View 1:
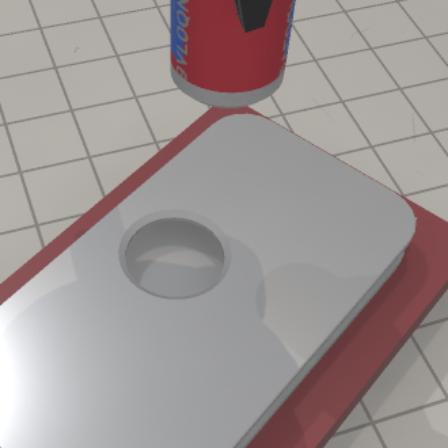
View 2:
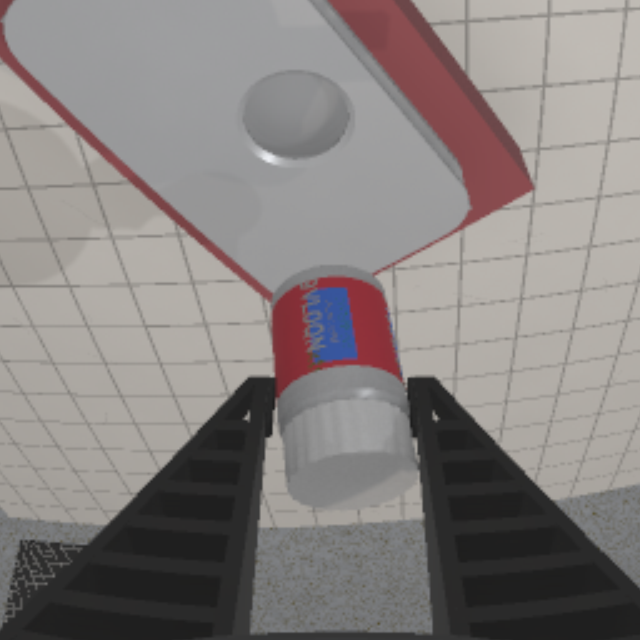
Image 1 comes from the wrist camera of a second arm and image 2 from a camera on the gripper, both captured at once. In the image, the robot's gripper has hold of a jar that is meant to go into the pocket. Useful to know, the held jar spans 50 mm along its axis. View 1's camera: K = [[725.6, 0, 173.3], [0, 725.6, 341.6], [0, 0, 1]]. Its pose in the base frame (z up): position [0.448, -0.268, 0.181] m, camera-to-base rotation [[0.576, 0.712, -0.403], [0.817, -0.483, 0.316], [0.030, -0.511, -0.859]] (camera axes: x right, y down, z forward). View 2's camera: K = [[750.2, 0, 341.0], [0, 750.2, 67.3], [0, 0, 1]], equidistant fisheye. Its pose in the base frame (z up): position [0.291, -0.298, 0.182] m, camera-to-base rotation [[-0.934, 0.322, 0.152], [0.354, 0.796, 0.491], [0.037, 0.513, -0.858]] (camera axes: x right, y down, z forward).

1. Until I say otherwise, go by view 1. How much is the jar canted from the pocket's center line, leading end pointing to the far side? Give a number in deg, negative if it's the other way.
-4
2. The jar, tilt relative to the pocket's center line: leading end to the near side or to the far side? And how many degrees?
4 deg to the near side
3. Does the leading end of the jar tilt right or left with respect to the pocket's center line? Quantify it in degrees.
2 deg right
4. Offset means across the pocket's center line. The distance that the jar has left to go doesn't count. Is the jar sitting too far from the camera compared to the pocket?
Yes
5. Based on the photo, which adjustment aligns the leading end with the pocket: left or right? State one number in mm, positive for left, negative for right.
9.9
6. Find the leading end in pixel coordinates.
(226,77)
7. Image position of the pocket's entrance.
(175,252)
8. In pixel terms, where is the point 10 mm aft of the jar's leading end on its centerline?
(229,40)
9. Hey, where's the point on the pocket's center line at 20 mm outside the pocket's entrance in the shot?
(177,208)
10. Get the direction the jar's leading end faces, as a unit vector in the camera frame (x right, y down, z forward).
[-0.01, 0.57, 0.82]
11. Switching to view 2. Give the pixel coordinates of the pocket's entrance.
(295,121)
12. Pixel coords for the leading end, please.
(327,298)
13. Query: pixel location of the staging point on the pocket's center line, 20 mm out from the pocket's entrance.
(294,164)
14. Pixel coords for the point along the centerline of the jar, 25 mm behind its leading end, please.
(339,382)
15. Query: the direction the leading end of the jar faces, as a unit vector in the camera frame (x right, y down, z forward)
[-0.11, -0.51, 0.85]
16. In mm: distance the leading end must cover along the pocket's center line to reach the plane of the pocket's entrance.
55.8 mm
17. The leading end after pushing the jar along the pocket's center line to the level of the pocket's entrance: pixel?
(323,156)
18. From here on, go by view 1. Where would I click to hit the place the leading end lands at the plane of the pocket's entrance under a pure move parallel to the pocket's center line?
(209,225)
